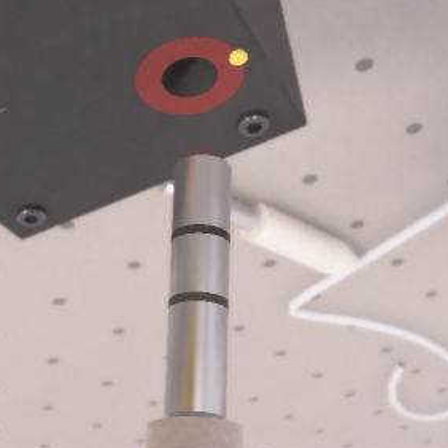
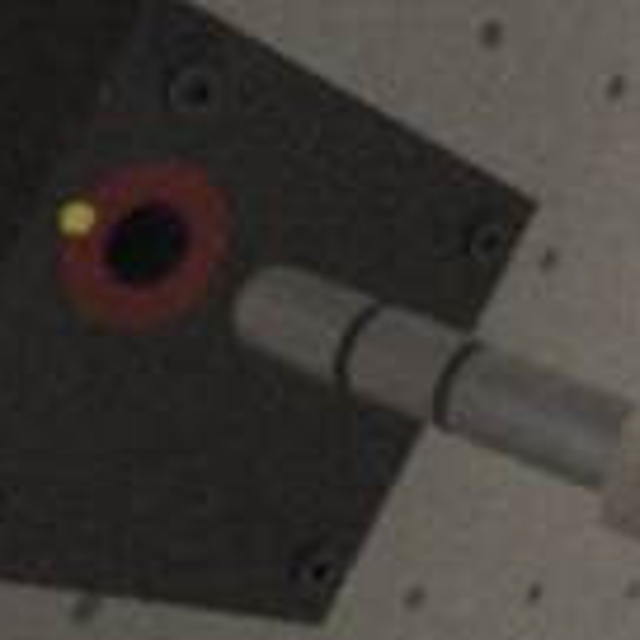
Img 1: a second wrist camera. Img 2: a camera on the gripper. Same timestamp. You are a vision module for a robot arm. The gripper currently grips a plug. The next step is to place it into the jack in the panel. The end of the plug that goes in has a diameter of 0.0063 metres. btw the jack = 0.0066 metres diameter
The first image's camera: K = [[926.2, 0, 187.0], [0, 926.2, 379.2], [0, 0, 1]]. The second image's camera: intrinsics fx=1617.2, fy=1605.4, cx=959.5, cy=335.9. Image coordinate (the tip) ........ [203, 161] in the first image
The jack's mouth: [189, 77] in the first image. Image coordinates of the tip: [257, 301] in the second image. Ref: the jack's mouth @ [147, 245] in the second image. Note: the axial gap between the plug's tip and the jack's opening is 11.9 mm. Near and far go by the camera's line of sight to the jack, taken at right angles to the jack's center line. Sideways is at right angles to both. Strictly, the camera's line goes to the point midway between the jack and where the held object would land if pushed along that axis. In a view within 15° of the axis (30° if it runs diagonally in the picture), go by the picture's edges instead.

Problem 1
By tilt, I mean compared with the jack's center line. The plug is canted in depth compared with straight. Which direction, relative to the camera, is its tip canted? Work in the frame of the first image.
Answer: Toward the camera
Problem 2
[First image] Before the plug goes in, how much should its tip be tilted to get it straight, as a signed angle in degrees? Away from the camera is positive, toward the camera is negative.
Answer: +8°
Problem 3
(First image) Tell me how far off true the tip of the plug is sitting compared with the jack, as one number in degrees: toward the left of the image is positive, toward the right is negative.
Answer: -10°
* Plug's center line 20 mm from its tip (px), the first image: [197, 333]
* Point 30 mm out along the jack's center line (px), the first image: [226, 304]
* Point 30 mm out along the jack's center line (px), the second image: [442, 401]
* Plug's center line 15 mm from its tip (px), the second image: [443, 377]
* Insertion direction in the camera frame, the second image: [-0.83, -0.36, 0.43]
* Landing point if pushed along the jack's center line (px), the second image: [148, 244]
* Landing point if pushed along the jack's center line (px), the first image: [189, 78]
